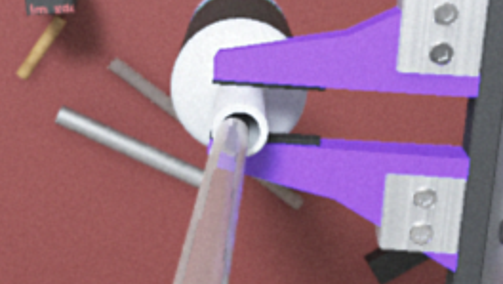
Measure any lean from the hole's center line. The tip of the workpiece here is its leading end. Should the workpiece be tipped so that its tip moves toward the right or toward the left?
Its tip should move toward the left.
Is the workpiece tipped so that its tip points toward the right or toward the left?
Its tip points toward the right.
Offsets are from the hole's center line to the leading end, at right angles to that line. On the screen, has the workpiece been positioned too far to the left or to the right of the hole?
It has been positioned too far to the left.
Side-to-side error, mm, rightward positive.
-1.5 mm
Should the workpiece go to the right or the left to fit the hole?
It should go to the right.
